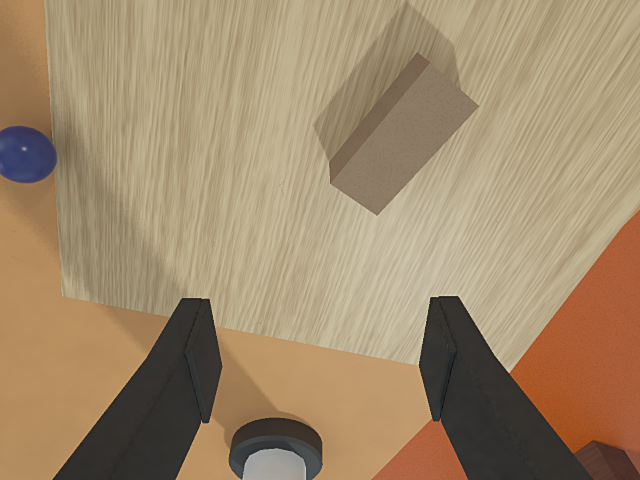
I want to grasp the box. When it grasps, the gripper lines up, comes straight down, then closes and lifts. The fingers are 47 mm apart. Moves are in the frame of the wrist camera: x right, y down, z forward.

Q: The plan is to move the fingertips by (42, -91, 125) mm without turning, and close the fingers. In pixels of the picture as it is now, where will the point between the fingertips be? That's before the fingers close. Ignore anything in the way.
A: (399, 106)

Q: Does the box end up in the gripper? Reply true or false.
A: false

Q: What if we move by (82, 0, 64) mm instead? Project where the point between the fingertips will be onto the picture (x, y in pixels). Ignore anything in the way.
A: (537, 295)

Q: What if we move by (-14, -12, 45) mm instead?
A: (277, 267)
